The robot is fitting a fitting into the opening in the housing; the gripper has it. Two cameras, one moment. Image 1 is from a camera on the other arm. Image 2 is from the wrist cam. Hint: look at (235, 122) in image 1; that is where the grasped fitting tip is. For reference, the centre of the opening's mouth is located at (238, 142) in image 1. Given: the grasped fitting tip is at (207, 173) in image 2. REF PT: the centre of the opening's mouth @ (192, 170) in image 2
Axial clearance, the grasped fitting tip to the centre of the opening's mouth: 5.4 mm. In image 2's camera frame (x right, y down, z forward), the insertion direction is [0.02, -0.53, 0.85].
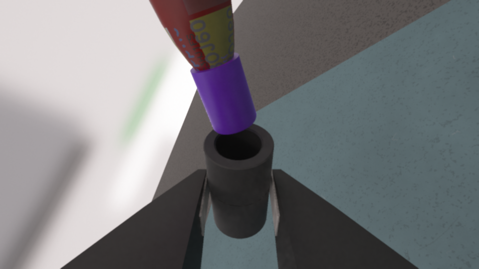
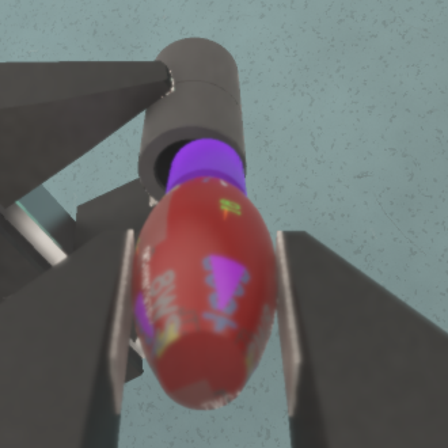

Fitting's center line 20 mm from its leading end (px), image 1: (216, 68)
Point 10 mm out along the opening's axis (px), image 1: (238, 119)
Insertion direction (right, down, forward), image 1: [0.01, 0.76, 0.65]
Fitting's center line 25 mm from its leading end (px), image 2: (206, 216)
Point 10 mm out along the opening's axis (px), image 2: (191, 198)
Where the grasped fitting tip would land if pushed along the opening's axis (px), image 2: (207, 159)
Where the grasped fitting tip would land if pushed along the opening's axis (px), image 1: (235, 133)

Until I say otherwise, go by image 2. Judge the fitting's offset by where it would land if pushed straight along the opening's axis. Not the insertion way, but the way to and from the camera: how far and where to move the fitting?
3.4 mm farther from the camera

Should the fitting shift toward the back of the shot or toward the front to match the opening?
Toward the back

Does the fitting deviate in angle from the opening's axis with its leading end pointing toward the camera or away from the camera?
Away

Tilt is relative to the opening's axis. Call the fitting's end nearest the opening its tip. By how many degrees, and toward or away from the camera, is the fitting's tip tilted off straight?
18 degrees, away from the camera.

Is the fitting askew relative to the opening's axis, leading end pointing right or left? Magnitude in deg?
1 deg right

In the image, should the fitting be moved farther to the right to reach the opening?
No

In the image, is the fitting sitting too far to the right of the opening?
Yes
